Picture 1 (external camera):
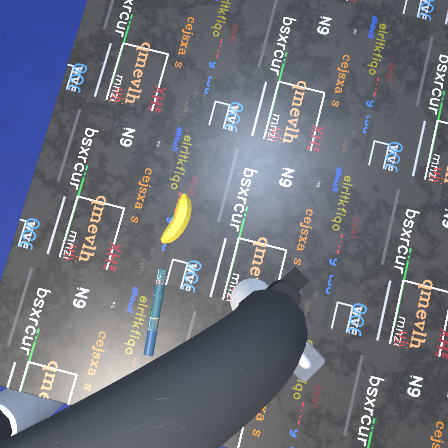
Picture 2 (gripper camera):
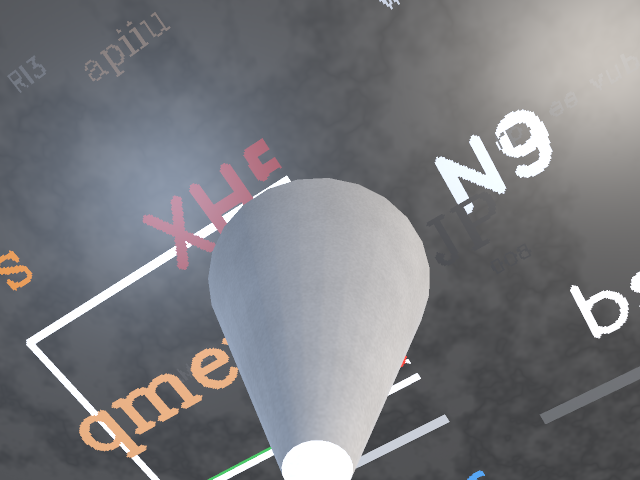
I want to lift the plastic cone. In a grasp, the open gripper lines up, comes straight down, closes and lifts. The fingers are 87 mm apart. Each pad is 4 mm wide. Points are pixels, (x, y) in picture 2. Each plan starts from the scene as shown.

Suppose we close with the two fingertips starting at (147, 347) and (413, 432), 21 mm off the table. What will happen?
It slips out as the fingers close.

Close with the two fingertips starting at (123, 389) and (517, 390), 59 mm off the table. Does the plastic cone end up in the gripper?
Yes
